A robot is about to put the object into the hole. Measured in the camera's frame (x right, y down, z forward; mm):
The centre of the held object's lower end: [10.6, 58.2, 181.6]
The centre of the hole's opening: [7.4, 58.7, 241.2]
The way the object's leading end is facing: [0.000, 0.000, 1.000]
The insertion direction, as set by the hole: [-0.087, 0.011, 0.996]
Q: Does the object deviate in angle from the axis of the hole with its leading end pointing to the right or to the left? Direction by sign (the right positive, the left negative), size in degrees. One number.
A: 5
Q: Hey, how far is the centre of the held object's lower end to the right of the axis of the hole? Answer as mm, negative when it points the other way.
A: -2.0
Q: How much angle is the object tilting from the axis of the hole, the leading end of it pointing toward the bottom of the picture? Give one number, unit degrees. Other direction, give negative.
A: -1
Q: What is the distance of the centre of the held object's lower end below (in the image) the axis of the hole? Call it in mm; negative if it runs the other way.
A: 0.1
